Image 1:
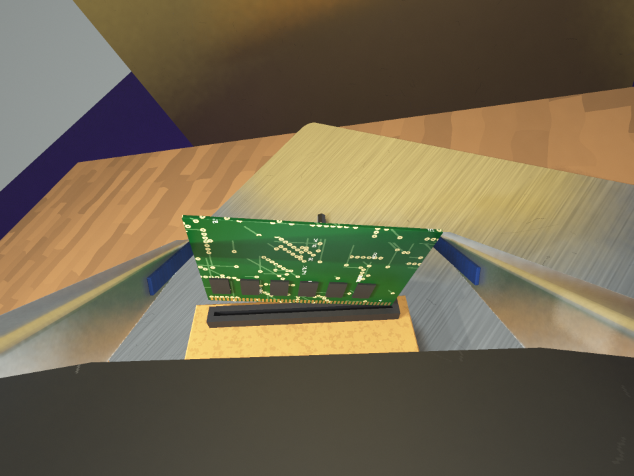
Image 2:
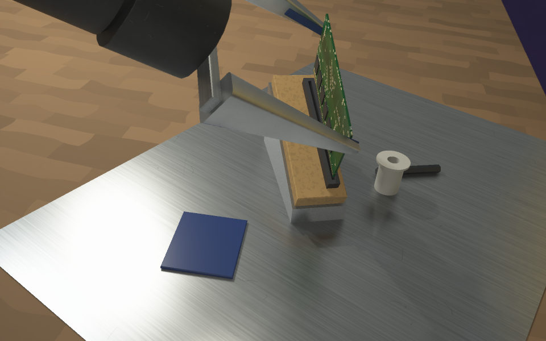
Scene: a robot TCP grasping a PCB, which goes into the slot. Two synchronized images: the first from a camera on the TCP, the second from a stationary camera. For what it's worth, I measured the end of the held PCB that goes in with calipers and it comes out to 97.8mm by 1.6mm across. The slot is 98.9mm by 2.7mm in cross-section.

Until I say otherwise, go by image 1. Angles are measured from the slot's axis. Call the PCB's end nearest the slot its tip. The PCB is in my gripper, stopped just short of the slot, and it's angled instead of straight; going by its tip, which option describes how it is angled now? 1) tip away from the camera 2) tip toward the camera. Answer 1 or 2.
1
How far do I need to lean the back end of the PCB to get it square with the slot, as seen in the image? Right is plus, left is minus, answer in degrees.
-7°
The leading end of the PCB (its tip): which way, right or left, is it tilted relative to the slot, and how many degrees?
Left, 7°
